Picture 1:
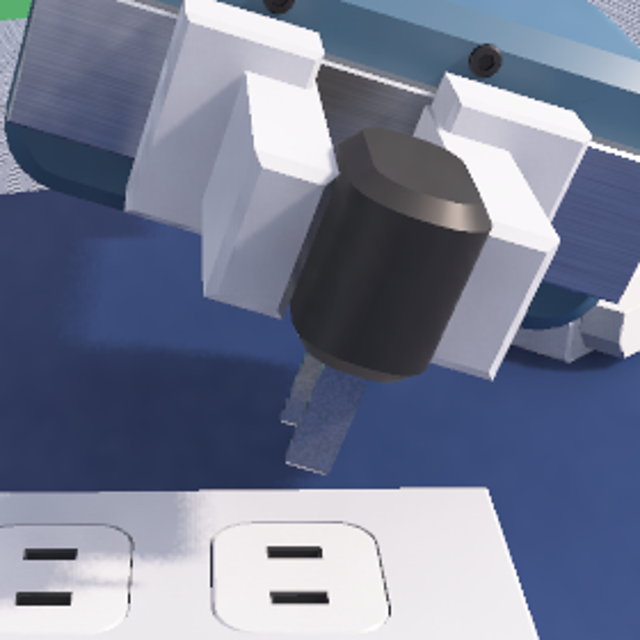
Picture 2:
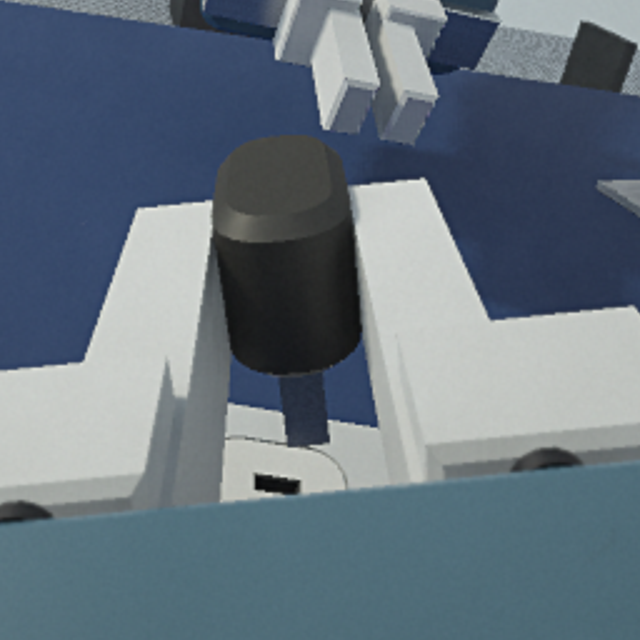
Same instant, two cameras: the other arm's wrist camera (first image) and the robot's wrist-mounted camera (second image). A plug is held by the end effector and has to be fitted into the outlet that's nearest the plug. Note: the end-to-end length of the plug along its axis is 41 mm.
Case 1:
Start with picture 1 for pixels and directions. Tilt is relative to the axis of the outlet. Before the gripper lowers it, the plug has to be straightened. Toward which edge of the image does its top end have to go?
Left
